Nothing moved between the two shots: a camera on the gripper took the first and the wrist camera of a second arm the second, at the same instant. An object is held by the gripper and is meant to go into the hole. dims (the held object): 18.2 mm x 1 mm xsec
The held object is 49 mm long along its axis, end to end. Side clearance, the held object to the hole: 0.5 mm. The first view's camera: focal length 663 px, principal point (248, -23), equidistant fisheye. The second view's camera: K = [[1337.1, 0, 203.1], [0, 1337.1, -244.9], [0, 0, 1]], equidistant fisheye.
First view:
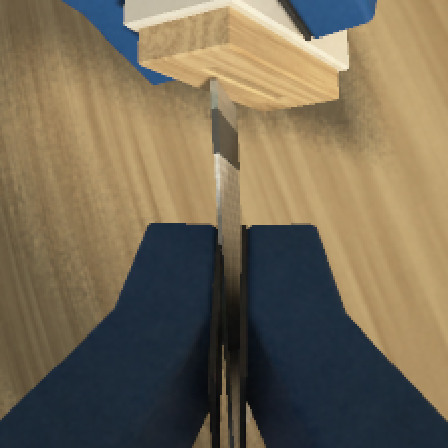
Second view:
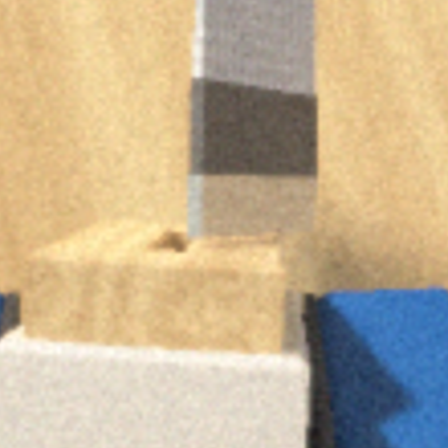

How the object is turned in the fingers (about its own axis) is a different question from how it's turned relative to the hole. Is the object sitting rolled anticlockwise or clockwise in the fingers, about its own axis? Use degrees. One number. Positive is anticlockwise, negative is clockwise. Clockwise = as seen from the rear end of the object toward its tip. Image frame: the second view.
+8

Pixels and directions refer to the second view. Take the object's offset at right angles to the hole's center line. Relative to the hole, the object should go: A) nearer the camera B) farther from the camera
A

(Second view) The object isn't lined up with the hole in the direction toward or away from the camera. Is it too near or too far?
Too far

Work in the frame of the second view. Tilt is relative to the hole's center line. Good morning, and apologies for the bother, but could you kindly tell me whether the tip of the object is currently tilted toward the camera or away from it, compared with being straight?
Toward

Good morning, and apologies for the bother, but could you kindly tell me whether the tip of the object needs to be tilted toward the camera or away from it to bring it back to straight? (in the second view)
Away

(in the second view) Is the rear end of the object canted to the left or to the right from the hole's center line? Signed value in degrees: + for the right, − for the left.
-1

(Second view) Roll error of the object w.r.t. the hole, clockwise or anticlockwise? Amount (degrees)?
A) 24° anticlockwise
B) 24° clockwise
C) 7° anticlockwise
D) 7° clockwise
B
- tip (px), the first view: (224, 95)
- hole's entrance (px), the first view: (248, 85)
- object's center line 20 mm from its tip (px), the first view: (231, 232)
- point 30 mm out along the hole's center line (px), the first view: (252, 301)
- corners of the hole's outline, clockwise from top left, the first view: (203, 69), (215, 67), (286, 98), (275, 100)
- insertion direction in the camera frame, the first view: [-0.02, -0.90, 0.43]
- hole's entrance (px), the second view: (177, 238)
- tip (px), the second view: (257, 234)
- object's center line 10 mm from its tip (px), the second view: (259, 88)
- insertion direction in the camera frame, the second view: [-0.04, 0.96, -0.28]
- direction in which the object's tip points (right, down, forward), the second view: [-0.02, 0.95, -0.31]
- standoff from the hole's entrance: 0.4 mm
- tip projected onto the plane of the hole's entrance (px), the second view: (256, 240)
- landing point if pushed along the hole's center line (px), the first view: (224, 93)
